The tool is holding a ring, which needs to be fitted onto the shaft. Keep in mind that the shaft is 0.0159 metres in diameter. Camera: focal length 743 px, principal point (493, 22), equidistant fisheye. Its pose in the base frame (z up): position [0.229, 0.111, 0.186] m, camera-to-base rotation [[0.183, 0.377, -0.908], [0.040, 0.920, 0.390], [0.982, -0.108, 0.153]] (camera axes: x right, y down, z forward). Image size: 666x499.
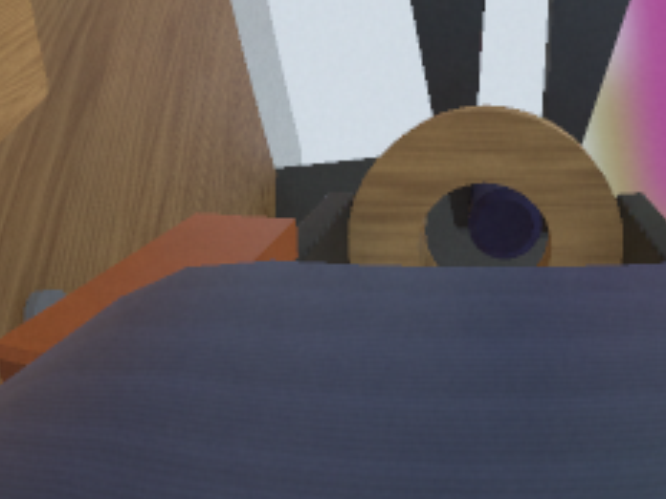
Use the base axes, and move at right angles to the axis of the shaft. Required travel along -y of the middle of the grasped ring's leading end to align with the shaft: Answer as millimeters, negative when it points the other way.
0
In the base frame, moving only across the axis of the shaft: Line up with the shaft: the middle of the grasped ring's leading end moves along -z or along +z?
+z
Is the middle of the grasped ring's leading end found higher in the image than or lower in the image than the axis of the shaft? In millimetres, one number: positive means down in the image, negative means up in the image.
0
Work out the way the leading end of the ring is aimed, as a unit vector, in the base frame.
[-0.89, 0.42, 0.17]
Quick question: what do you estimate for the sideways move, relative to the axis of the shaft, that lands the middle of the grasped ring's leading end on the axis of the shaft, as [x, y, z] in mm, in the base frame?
[0.6, 0.0, 3.8]
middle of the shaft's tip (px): (505, 226)
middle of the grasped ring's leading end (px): (486, 231)
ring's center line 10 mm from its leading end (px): (485, 244)
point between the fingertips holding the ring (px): (485, 228)
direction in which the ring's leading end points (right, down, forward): [0.02, 0.03, 1.00]
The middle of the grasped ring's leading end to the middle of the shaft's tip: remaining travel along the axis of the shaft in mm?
Hard to tell when looking along the axis: roughly 0 to 9 mm. A side view would settle it.
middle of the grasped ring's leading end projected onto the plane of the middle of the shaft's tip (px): (486, 227)
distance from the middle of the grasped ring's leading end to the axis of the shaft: 4 mm
